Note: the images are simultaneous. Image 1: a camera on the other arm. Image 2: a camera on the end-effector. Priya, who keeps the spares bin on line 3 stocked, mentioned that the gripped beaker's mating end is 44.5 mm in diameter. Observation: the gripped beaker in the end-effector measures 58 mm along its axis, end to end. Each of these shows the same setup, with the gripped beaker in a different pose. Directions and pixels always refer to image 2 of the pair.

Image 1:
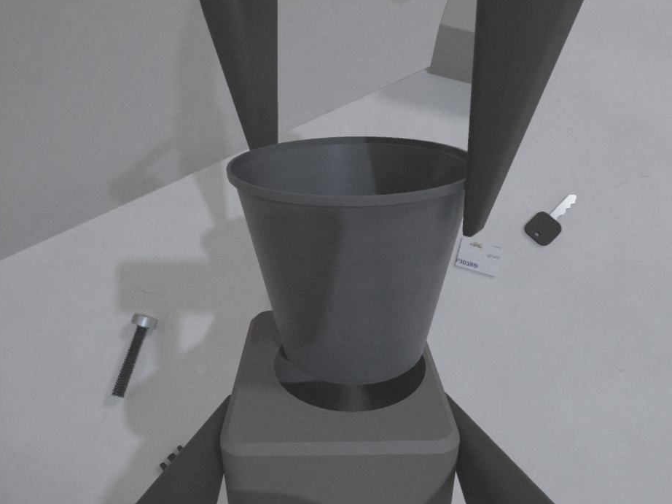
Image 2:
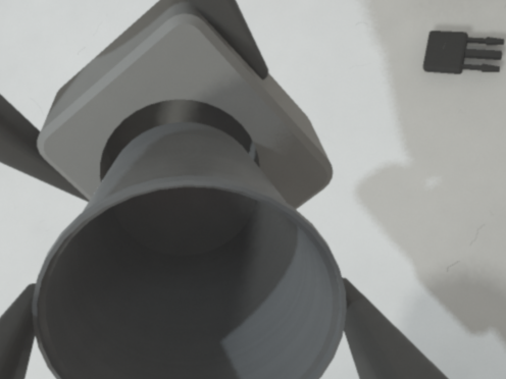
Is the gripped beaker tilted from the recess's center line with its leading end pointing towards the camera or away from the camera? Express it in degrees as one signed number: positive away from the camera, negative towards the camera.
1
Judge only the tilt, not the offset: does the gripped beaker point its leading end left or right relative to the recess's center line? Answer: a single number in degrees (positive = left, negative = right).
0
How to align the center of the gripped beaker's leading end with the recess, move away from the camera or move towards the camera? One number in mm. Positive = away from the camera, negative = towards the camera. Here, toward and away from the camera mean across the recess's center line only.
-3.1
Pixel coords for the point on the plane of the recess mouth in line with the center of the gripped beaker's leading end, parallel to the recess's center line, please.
(183, 182)
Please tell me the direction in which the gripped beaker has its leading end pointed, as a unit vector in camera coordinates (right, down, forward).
[-0.02, -0.37, 0.93]

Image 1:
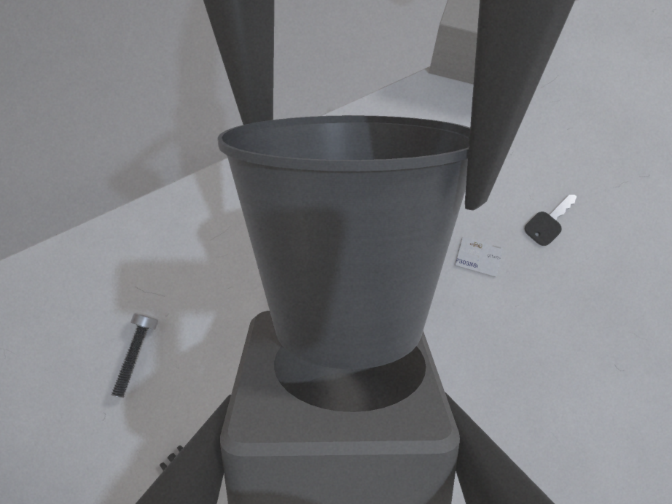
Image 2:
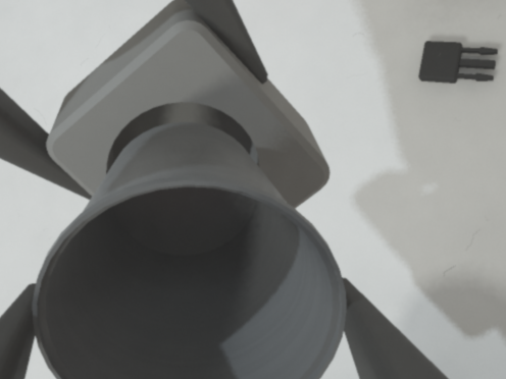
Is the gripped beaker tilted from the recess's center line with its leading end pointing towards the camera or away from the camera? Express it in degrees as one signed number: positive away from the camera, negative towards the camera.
0
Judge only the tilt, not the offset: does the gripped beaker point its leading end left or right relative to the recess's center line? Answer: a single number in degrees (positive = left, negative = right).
0
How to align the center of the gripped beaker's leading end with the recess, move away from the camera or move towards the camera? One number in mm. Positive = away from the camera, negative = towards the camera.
0.8
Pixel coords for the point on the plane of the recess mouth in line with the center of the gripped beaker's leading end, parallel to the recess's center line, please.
(183, 171)
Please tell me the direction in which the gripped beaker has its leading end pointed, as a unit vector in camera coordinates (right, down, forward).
[-0.01, -0.37, 0.93]
